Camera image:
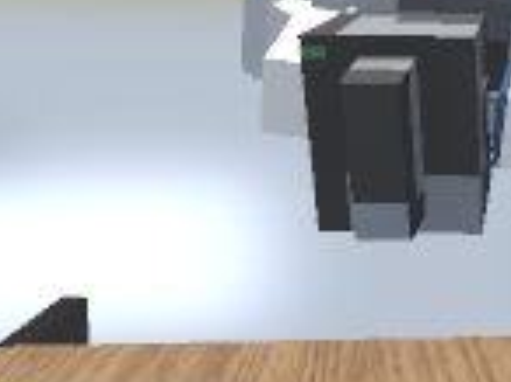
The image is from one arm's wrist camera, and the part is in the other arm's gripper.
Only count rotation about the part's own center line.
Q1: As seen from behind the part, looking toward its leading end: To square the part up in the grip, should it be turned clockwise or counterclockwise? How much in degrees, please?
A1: 9° counterclockwise
